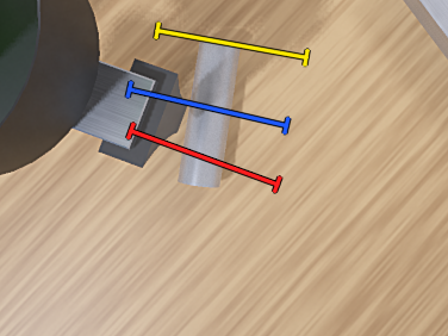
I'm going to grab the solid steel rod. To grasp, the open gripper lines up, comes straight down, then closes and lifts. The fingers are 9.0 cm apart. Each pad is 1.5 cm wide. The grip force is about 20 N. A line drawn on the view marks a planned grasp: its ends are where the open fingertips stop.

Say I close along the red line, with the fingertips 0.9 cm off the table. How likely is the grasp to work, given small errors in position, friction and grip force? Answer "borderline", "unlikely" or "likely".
likely
